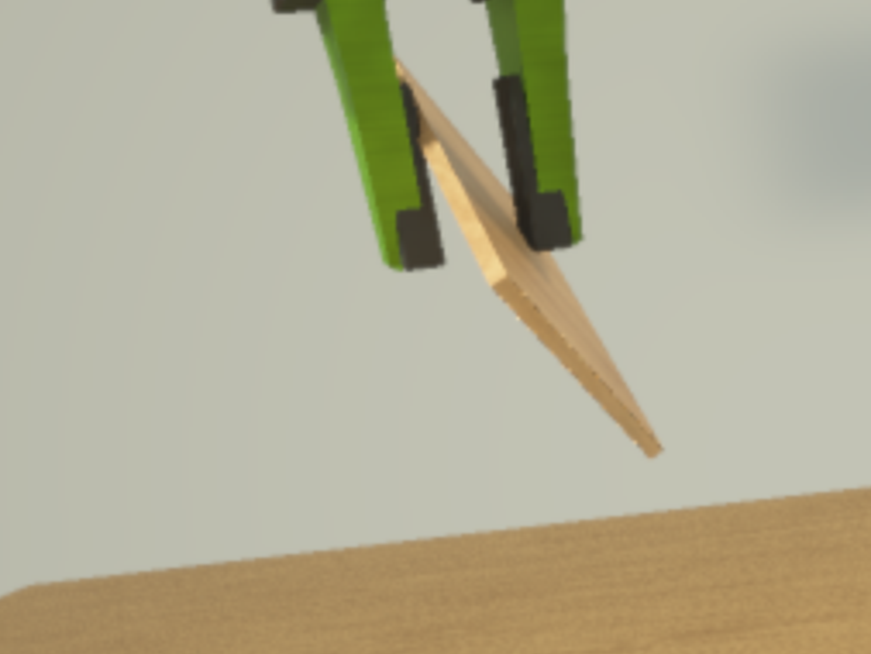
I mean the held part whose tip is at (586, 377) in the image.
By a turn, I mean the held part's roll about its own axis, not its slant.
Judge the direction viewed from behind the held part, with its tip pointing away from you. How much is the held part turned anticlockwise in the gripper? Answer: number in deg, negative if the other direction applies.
-31.4
